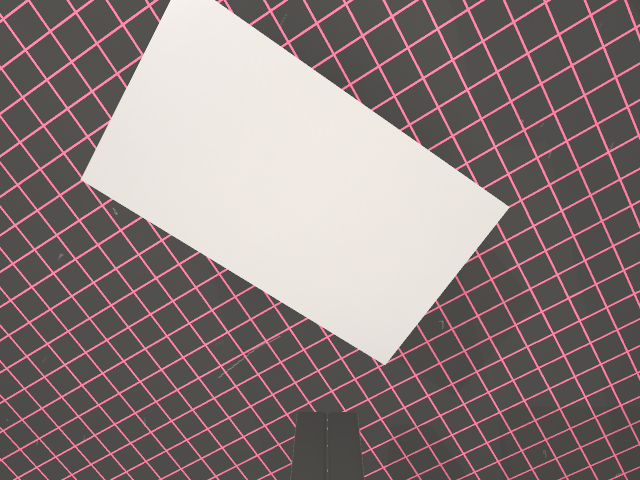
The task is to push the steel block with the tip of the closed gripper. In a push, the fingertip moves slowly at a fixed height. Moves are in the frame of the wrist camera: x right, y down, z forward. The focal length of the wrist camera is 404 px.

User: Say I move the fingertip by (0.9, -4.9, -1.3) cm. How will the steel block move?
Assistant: It slides, and turns counterclockwise by about 25° (seen from above).

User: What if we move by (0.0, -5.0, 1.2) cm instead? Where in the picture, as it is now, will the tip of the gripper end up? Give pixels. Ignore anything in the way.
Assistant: (326, 278)

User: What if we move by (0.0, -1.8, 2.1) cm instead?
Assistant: (326, 365)

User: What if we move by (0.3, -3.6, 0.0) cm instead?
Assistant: (336, 327)

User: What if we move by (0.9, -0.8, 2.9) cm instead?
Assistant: (350, 386)
